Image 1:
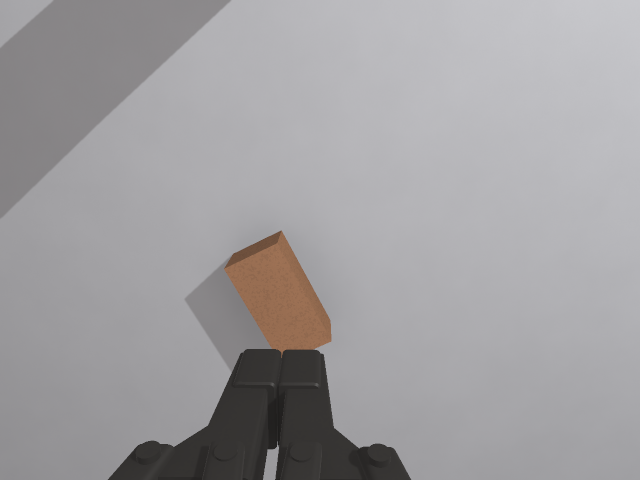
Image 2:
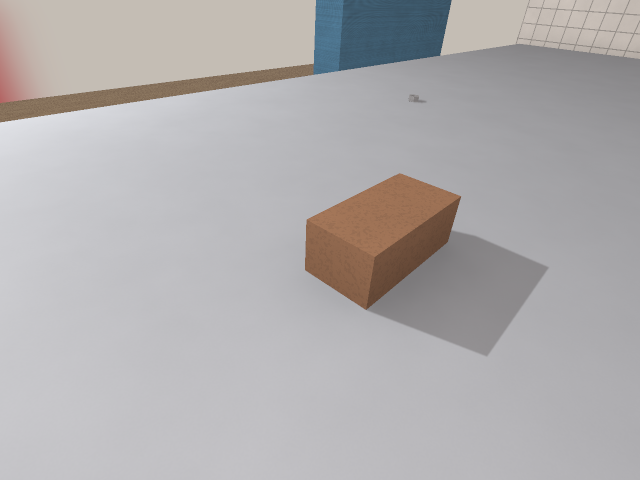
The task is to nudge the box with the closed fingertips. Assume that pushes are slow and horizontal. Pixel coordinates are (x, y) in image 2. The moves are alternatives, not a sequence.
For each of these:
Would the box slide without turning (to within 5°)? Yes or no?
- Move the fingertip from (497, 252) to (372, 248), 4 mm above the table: No
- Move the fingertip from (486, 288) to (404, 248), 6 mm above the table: No
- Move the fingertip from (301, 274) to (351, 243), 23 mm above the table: Yes
